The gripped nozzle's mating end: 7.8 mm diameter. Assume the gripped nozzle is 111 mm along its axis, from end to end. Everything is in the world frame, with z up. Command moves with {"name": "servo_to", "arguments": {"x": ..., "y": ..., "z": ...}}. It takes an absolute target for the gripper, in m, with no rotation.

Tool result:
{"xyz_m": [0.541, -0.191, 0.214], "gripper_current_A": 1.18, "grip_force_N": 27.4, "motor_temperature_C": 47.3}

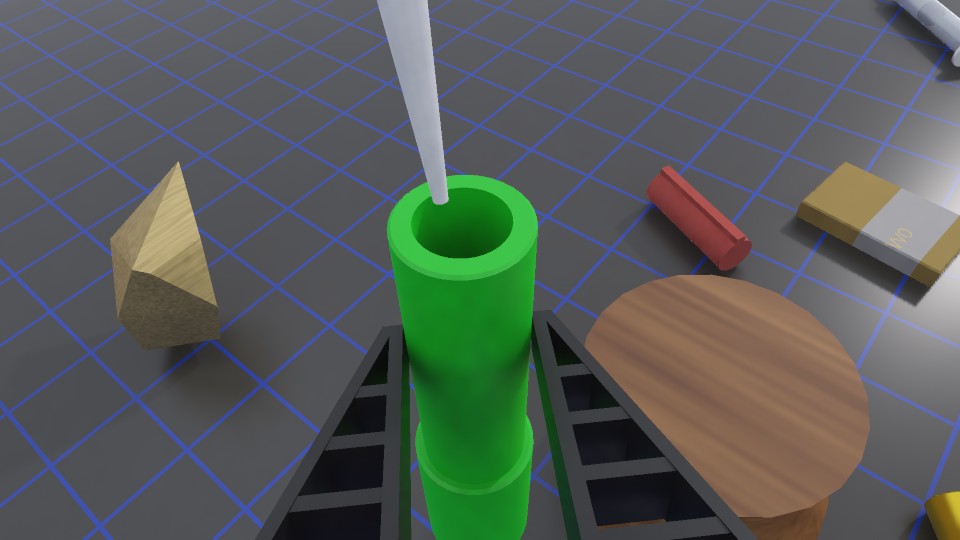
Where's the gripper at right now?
[0.541, -0.191, 0.214]
